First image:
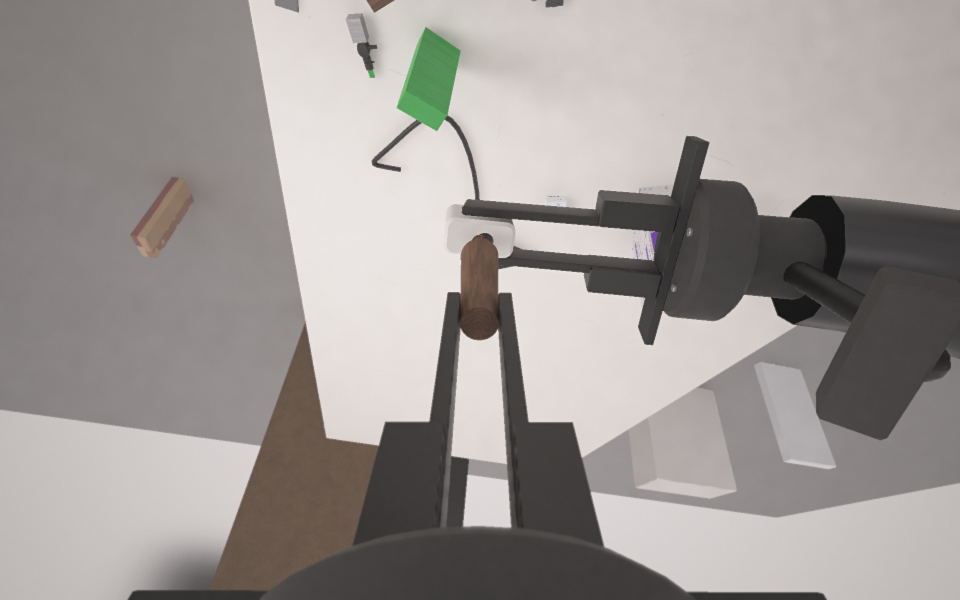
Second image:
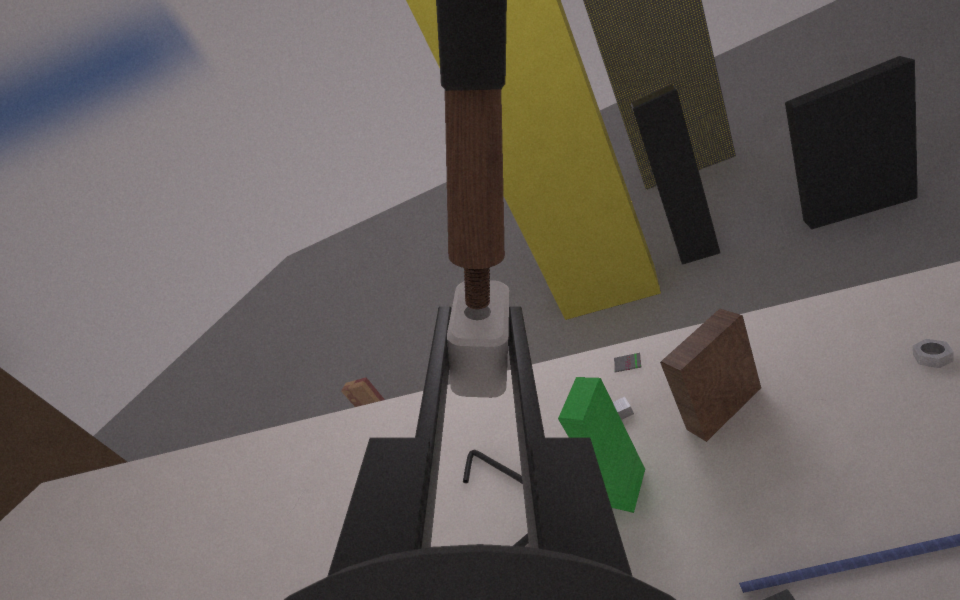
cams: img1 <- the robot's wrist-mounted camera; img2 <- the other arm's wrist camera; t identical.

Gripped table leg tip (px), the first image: (479, 242)
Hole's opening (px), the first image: (484, 241)
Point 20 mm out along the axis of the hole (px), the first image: (486, 254)
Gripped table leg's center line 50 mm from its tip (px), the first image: (479, 279)
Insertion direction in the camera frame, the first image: [-0.04, -0.48, 0.88]
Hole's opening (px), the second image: (477, 311)
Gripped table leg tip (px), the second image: (477, 302)
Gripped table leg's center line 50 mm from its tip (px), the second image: (474, 178)
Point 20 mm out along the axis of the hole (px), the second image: (476, 268)
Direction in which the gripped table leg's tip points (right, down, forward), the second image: [0.01, 0.83, 0.55]
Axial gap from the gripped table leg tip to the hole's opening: 2 mm
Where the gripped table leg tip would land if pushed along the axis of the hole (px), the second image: (477, 307)
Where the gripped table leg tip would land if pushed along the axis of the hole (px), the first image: (479, 241)
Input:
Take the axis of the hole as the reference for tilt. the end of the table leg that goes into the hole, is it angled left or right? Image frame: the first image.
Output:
right
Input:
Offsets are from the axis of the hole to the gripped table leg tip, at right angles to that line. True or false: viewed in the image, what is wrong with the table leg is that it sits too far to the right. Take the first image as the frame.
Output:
False
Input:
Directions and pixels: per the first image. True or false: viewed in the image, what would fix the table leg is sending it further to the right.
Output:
True
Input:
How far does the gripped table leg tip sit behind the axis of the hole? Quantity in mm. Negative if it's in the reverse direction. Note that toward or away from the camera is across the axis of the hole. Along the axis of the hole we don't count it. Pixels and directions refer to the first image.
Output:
-1
